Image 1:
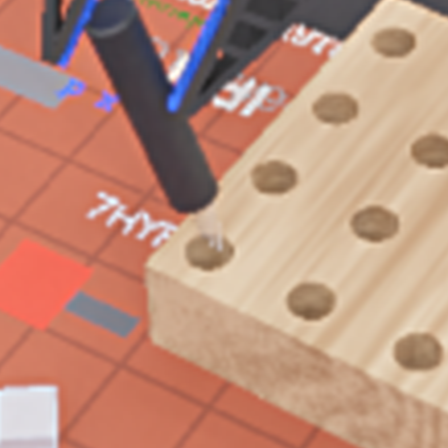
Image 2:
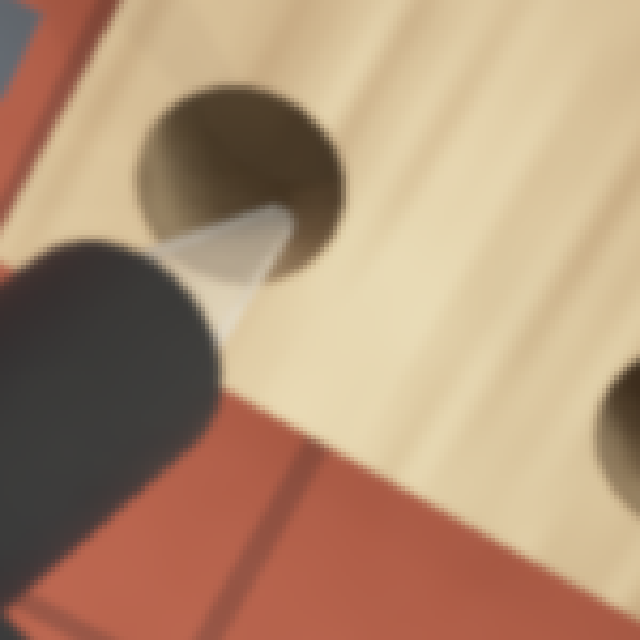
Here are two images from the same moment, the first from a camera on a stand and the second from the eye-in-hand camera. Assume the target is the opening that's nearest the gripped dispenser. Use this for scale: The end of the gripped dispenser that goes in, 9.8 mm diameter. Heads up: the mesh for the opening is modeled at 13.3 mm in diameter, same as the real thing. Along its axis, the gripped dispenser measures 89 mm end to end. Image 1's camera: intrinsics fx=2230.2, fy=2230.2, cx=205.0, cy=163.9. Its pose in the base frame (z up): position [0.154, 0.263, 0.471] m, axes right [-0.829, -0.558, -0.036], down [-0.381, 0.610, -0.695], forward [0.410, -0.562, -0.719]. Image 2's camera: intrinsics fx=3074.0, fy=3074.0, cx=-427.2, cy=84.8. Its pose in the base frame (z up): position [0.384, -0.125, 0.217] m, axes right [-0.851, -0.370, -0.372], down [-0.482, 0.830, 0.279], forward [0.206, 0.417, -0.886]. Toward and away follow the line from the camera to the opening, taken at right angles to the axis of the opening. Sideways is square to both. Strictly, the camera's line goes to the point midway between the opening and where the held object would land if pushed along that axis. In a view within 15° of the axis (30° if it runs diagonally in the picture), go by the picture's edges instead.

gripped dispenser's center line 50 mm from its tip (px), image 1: (159, 122)
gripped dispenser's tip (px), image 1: (219, 248)
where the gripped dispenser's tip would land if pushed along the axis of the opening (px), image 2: (286, 206)
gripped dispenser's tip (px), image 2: (278, 221)
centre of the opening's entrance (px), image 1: (209, 251)
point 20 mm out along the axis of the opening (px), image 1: (206, 200)
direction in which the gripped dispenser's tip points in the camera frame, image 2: [0.60, -0.30, 0.74]
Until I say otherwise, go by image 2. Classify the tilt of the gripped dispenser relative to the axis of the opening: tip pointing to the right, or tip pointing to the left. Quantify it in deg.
right, 12°
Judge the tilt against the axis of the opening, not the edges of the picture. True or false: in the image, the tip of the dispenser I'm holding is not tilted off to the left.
True
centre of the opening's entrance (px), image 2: (239, 185)
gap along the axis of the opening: 3.0 mm
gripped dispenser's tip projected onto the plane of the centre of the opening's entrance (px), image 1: (219, 255)
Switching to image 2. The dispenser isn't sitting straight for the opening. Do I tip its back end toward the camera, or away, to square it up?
Toward
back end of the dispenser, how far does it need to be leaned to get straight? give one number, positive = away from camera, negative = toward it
-9°
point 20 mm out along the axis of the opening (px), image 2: (176, 293)
